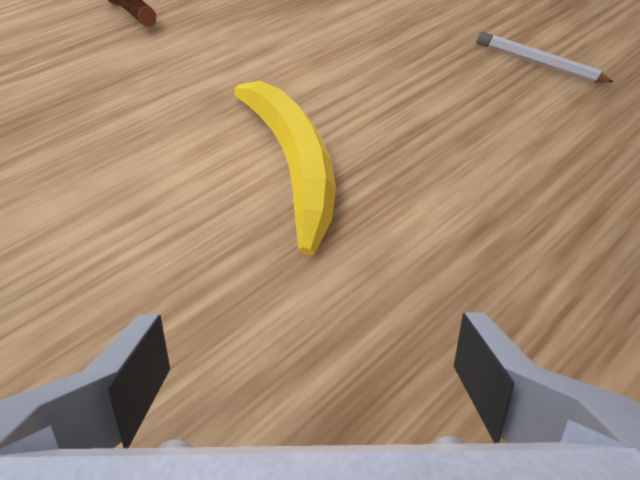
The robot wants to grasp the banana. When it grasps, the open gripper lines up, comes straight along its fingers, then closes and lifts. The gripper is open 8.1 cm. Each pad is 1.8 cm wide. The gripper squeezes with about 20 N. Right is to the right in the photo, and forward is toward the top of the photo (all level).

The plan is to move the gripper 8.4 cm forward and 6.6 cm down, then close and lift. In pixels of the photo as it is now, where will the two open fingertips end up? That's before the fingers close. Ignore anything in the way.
(241, 215) and (388, 215)

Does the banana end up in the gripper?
No
